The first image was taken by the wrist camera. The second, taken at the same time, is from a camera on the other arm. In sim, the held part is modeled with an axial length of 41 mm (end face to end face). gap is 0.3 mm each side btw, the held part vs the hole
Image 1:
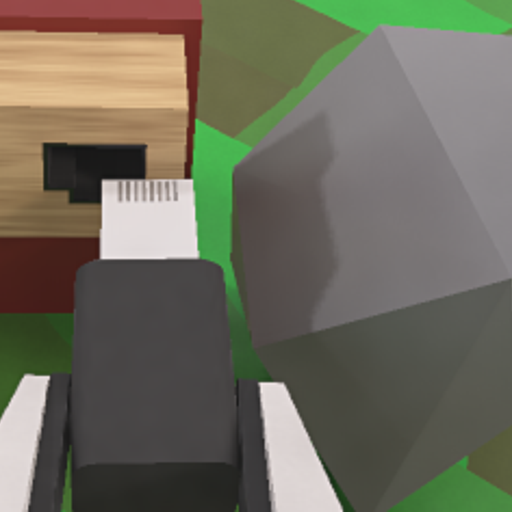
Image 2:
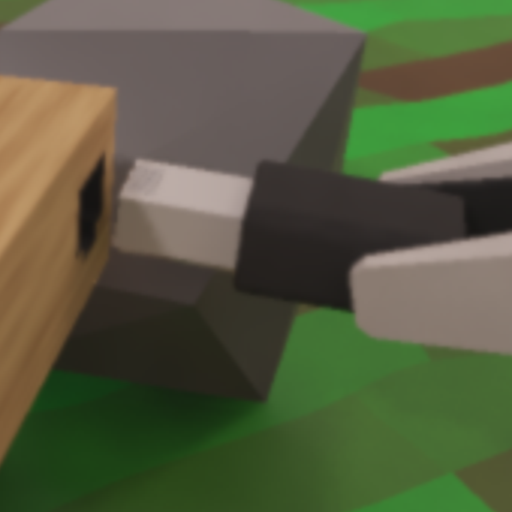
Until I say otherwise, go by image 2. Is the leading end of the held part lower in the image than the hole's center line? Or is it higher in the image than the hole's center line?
Higher
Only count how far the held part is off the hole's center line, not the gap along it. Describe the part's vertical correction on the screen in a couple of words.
Move it down
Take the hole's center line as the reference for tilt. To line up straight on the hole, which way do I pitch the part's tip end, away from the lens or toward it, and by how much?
Away from the lens, 2°
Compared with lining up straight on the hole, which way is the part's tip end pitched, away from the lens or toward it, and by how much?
Toward the lens, 2°
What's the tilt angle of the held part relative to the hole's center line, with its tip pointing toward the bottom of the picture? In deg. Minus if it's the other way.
-2
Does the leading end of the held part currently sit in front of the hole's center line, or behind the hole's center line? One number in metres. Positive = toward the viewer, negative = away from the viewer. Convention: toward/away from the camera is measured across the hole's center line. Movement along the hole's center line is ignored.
-0.007
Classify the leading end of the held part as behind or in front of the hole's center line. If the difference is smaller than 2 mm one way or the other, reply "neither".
Behind
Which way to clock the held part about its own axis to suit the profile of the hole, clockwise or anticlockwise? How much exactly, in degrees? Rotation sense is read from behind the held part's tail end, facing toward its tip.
1° clockwise
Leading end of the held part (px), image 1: [147, 196]
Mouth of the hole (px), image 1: [94, 168]
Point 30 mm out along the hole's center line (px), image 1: [86, 357]
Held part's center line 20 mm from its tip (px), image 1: [150, 324]
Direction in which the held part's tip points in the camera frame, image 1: [-0.03, -0.58, 0.81]
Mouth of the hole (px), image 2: [91, 202]
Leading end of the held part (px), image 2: [124, 201]
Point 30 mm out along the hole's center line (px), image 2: [347, 237]
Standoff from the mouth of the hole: 0.003 m
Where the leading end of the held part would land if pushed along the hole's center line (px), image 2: [103, 199]
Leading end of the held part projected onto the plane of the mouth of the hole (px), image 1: [146, 182]
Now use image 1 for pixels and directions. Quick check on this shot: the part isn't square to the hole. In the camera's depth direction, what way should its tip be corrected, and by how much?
Away from the camera, 3°
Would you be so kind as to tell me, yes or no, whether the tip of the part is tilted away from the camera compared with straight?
No
